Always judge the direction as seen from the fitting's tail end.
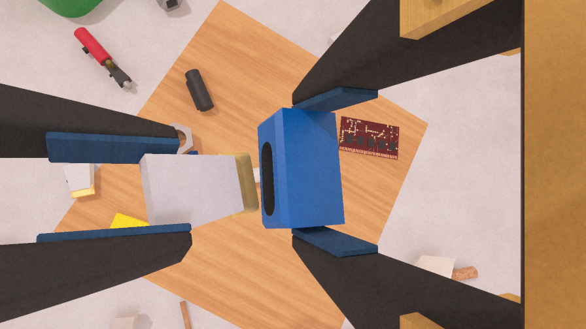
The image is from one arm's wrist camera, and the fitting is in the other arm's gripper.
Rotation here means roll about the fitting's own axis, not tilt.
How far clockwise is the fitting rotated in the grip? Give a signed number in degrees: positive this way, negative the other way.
+23
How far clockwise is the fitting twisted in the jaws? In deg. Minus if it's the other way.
+23
